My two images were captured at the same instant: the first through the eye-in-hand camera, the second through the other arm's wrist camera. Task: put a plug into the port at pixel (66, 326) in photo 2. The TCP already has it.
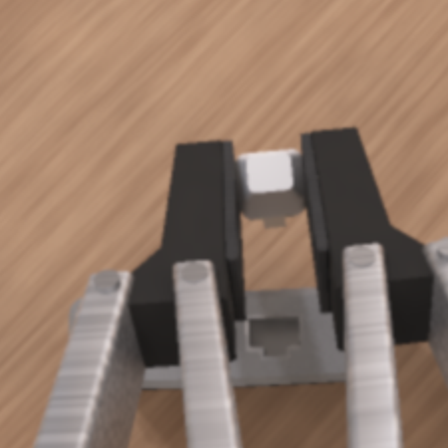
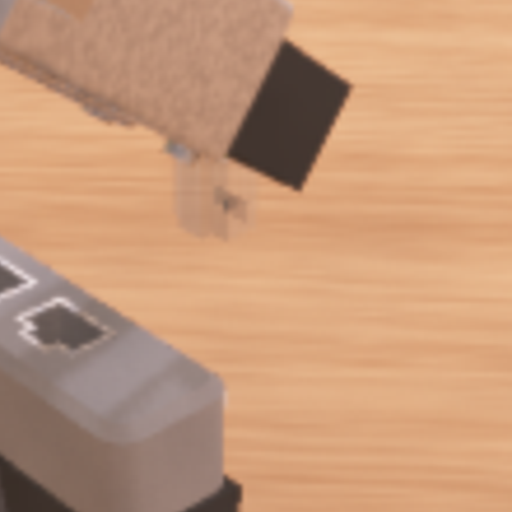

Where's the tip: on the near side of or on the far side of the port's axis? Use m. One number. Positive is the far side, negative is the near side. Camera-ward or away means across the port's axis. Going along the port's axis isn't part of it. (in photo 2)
0.018

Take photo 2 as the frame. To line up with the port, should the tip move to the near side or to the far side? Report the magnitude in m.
Near side, 0.018 m

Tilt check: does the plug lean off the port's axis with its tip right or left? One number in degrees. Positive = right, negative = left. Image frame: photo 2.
0
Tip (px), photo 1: (273, 204)
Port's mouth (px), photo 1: (274, 332)
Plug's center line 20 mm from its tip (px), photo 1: (271, 186)
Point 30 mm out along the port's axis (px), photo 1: (271, 324)
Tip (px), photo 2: (215, 222)
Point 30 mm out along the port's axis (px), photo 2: (57, 147)
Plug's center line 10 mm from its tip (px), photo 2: (216, 166)
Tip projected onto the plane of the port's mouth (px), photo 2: (215, 262)
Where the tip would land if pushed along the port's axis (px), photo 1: (274, 210)
